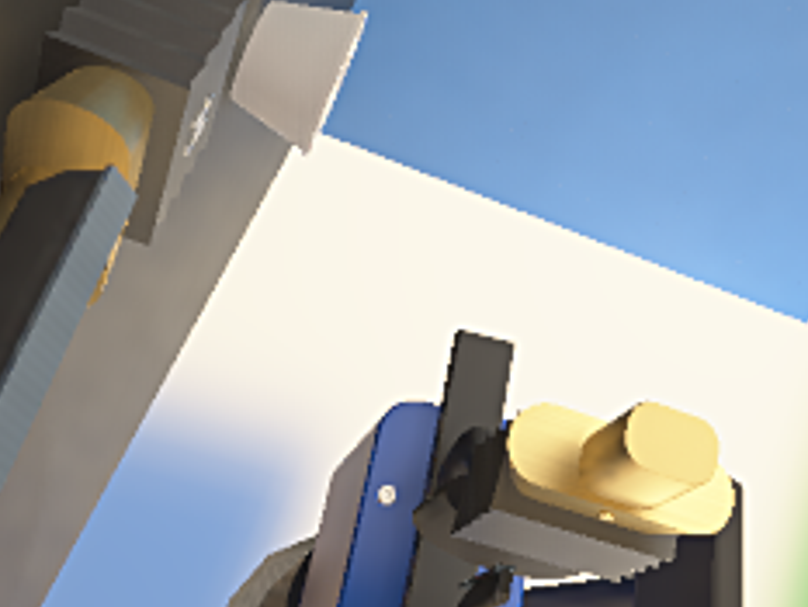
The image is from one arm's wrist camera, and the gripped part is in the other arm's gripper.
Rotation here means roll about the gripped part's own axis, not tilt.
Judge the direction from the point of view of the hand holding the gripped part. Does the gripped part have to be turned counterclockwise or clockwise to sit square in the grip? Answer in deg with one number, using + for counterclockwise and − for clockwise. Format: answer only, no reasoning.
-6.0
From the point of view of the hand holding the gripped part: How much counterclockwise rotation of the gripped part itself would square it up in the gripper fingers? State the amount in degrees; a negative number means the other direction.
-6.0
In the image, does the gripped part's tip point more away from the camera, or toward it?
toward
